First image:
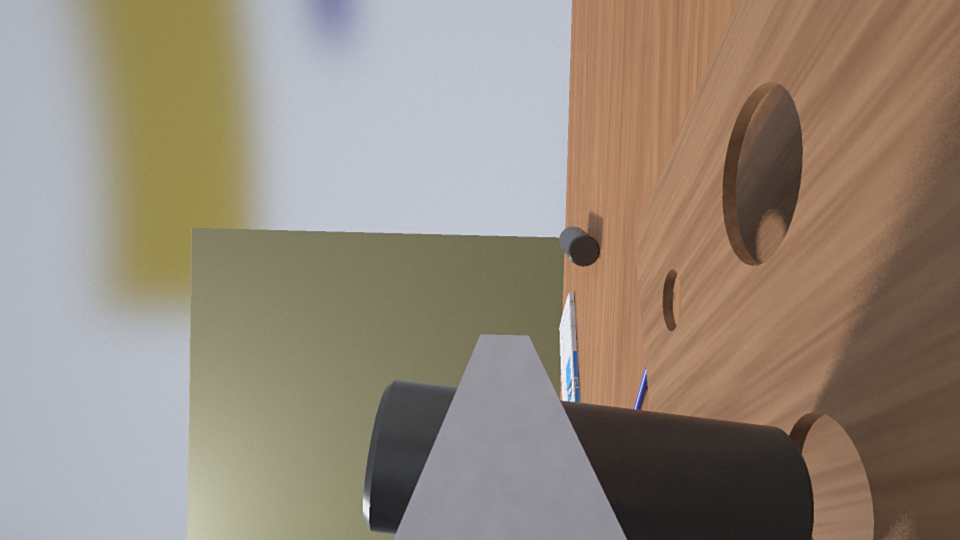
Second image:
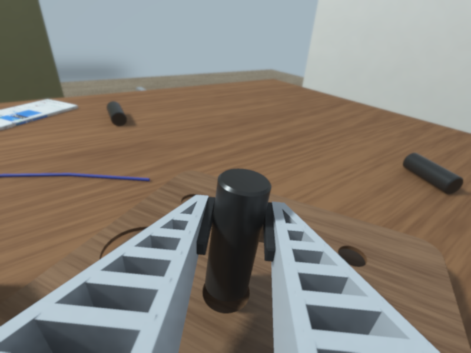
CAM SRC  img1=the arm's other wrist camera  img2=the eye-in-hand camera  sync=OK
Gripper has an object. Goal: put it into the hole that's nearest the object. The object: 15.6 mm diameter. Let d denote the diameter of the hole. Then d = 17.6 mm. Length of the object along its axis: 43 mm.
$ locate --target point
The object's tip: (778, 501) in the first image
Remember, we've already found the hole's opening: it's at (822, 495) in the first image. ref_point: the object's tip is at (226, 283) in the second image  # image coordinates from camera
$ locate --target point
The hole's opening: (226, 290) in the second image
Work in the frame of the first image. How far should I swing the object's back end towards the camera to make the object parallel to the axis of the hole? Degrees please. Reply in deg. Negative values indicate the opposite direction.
-2
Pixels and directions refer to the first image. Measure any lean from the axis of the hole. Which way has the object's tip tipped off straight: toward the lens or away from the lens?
Away from the lens, by 2°.
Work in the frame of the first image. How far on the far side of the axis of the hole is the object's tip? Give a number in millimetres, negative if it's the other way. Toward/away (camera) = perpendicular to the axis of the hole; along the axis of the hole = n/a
0
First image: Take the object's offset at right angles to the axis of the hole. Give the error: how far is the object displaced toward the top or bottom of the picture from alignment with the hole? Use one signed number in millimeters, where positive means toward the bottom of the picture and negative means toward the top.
+1 mm
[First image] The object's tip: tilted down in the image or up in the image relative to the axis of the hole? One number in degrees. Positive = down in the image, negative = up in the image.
5
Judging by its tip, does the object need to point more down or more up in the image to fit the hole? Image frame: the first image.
up
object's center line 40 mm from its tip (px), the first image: (404, 455)
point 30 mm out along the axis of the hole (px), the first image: (542, 488)
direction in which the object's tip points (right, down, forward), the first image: [0.99, 0.12, 0.00]
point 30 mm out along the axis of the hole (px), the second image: (230, 229)
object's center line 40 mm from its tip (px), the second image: (243, 187)
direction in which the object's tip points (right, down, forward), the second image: [-0.14, 0.88, 0.45]
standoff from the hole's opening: 5 mm
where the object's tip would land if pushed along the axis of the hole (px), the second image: (225, 292)
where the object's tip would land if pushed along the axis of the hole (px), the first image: (825, 503)
